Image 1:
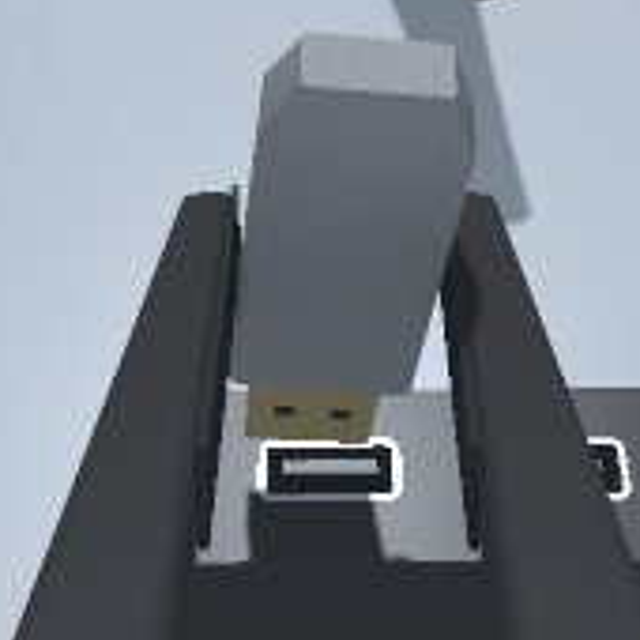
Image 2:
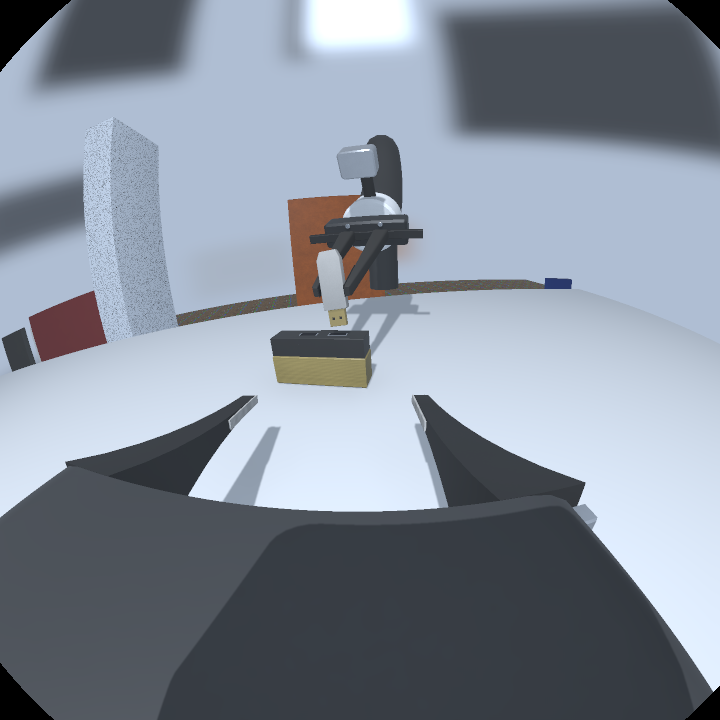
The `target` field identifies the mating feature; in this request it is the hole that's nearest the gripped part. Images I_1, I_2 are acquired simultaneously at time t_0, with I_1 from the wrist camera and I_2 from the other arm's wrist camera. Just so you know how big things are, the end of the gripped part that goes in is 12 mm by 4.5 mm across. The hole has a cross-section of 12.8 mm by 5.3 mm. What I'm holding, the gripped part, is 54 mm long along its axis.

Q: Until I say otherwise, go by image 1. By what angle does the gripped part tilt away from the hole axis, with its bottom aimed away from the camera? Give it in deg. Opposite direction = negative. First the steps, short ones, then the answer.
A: Bottom at (306, 420)
50 mm back along its center line: (372, 94)
If it were straight, that would be at (300, 33)
The difference has a component of 54.8 px nearer to the camera
At about 8.78 px/mm, that's 54.8 / 8.78 = 6.2 mm
Its tail end leans asin(6.2 / 50) = 7° that way, so its bottom points further from the camera
So: +7
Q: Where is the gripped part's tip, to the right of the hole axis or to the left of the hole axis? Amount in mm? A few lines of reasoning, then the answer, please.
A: Bottom at (306, 420), hole at (329, 469)
Gap along the axis ≈ 6.9 mm
Pushed straight in, it lands at (307, 462)
Its miss has a component of 21.9 px to the left
Scale that way ≈ 10.01 px/mm
Offset = 21.9 / 10.01 = 2.2 mm
So: Left, 2.2 mm
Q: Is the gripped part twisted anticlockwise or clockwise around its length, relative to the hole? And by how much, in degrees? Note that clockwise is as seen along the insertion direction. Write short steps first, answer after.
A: Across its bottom, its midline runs from (245, 416) to (367, 424)
Matched to the hole, that would run from (245, 416) to (367, 424)
So it's rolled about 0°
So: 0°
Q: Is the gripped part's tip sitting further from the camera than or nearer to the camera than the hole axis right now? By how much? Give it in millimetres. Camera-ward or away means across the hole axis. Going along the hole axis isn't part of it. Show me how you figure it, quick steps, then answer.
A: Image 1: bottom at (306, 420), hole at (329, 469)
Image 2: bottom at (339, 325), hole at (337, 334)
Let g be the gap along the axis, d the offset away from image 1's camera, and s the offset to the right in image 1
s ≈ -2.2 mm
In image 1 it looks 4.4 mm out along the axis: 0.55 g + 0.83 d + 0.01 s = 4.4
In image 2 it looks 6.1 mm out along the axis: 0.95 g - 0.3 d + 0.09 s = 6.1
Solving: g = 6.9 mm, d = 0.8 mm
So: Further, 0.8 mm
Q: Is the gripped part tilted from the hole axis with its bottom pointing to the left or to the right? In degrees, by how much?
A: Left, 6°
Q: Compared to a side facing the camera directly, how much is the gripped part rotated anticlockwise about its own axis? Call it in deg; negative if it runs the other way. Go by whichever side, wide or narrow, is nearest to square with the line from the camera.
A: +10
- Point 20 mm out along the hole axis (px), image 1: (328, 339)
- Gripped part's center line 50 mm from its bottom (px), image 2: (328, 255)
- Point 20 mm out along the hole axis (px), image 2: (335, 307)
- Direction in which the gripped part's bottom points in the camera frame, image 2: [0.14, 0.95, 0.29]
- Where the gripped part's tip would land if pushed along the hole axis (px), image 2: (340, 334)
